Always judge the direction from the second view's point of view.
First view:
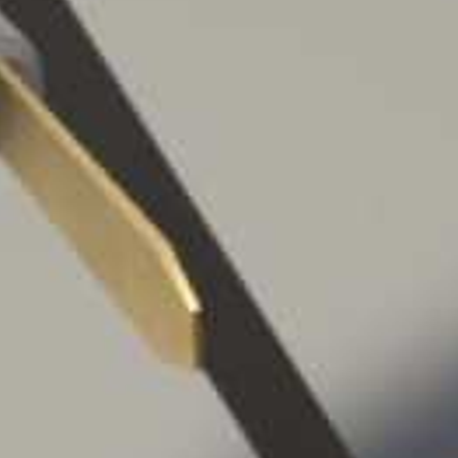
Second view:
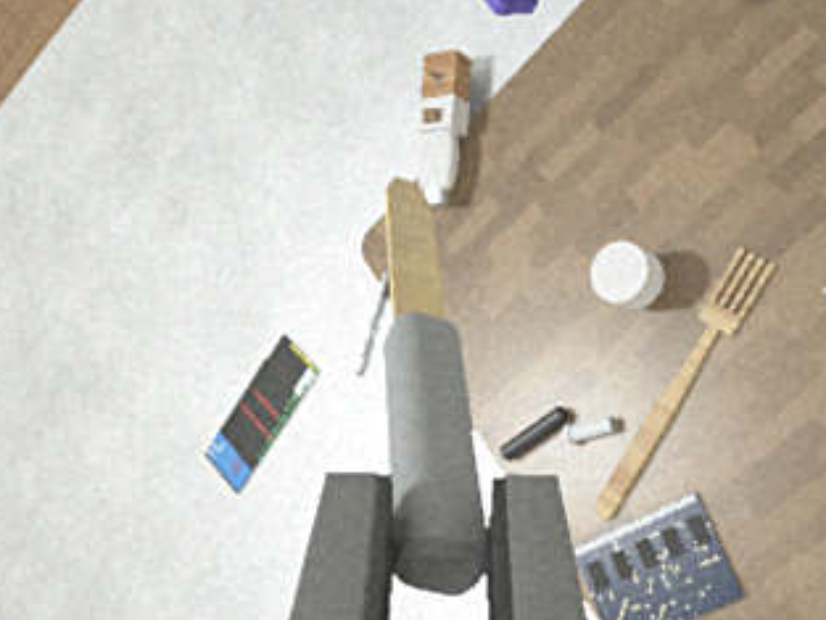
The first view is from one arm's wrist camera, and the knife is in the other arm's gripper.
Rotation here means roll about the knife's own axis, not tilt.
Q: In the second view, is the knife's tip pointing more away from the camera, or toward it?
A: away
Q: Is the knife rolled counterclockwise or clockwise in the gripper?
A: clockwise
